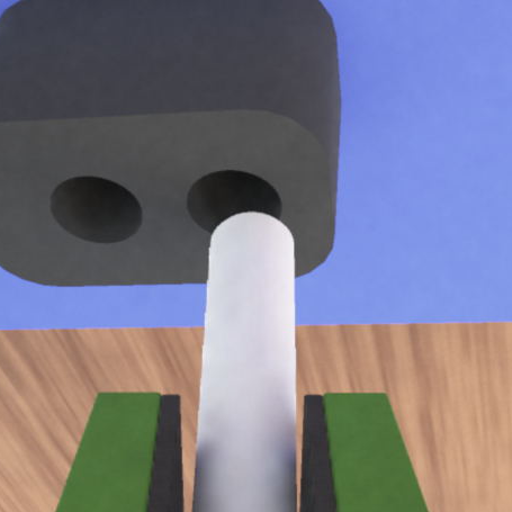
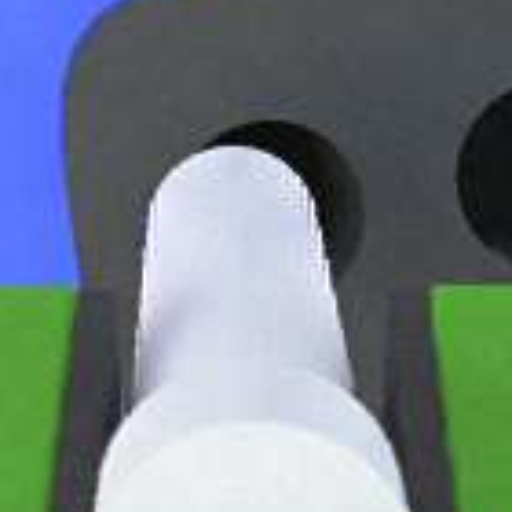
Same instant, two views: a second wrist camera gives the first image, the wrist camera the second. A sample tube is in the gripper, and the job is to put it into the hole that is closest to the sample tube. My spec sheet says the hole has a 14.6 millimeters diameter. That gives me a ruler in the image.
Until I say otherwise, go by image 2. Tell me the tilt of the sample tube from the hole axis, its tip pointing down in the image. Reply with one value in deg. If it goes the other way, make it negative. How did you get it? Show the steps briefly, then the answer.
Tip at [232, 226]
50 mm back along its center line: [246, 456]
If it were straight, that would be at [309, 357]
The difference has a component of 100.2 px down in the image
At about 19.33 px/mm, that's 100.2 / 19.33 = 5.2 mm
Its tail end leans asin(5.2 / 50) = 6° that way, so its tip points up in the image
So: -6
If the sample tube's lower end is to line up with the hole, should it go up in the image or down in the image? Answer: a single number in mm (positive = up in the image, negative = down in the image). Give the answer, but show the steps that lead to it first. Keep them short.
Tip at [232, 226], hole at [269, 216]
Gap along the axis ≈ 6.9 mm
Pushed straight in, it lands at [225, 214]
Its miss has a component of 2.3 px up in the image
Scale that way ≈ 13.18 px/mm
Offset = 2.3 / 13.18 = 0.2 mm
So: -0.2
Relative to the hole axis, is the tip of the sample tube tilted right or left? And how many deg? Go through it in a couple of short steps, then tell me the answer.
Tip at [232, 226]
50 mm back along its center line: [246, 456]
If it were straight, that would be at [309, 357]
The difference has a component of 61.5 px left
At about 19.63 px/mm, that's 61.5 / 19.63 = 3.1 mm
Its tail end leans asin(3.1 / 50) = 4° that way, so its tip points right
So: Right, 4 degrees
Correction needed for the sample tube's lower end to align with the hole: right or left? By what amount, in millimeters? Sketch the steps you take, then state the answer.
Tip at [232, 226], hole at [269, 216]
Gap along the axis ≈ 6.9 mm
Pushed straight in, it lands at [225, 214]
Its miss has a component of 43.8 px left
Scale that way ≈ 13.24 px/mm
Offset = 43.8 / 13.24 = 3.3 mm
So: Right, 3.3 mm
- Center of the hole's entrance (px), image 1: [234, 205]
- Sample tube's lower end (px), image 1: [252, 241]
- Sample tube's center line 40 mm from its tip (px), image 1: [246, 458]
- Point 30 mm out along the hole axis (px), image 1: [213, 364]
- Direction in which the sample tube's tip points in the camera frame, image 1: [0.04, -0.74, 0.67]
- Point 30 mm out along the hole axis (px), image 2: [314, 277]
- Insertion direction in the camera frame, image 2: [-0.07, -0.14, 0.99]
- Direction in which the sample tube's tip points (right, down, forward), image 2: [-0.01, -0.24, 0.97]
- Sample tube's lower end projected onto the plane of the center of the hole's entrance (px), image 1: [255, 208]
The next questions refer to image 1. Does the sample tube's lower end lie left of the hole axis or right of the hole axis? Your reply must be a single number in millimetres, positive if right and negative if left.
3.3
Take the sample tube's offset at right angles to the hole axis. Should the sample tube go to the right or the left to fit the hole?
It should go to the left.
